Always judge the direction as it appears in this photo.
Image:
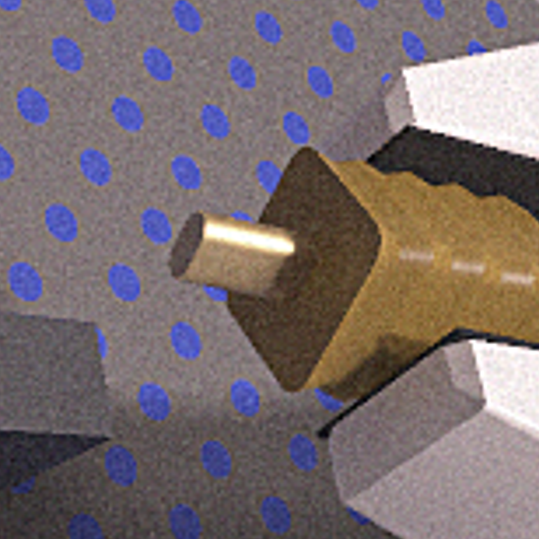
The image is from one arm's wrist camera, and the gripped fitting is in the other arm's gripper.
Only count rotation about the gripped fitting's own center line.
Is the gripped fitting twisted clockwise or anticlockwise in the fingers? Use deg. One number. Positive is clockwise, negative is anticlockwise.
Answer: -26
